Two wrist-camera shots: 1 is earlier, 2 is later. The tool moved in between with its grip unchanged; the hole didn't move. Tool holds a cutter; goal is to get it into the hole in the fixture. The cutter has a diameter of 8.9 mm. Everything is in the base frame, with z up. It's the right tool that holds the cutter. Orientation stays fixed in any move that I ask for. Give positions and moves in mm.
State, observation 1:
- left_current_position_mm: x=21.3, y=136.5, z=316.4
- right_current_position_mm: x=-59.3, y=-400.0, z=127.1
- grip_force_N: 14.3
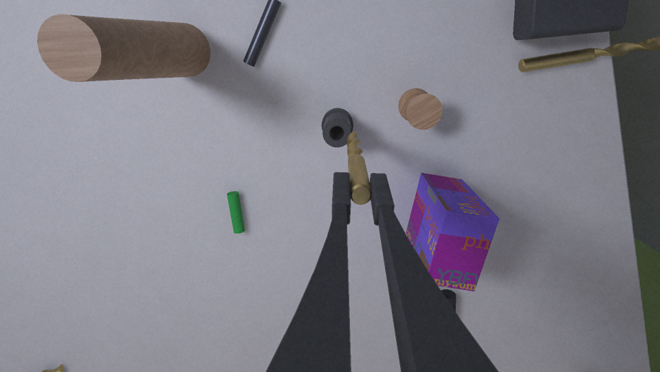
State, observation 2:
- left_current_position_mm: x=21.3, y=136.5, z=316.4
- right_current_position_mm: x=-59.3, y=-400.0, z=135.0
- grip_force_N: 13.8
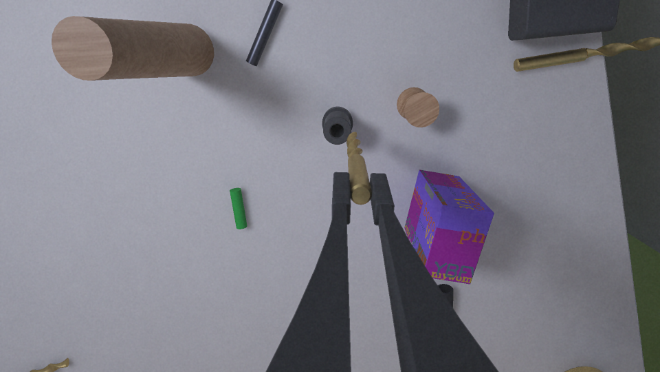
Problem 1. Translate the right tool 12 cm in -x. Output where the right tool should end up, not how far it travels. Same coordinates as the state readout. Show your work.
Now at x=-59.3, y=-400.0, z=135.0
Move by x=-120.0, y=0.0, z=0.0
x: -59.3 - 120.0 = -179.3
y: -400.0 + 0.0 = -400.0
z: 135.0 + 0.0 = 135.0
Answer: x=-179.3, y=-400.0, z=135.0
